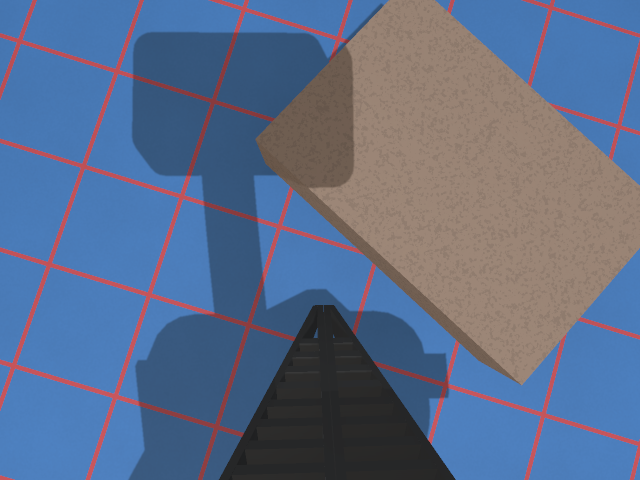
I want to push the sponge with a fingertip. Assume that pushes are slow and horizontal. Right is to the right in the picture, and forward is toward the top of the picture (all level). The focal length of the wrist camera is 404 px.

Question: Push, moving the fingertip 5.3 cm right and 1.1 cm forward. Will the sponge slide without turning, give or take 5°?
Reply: No
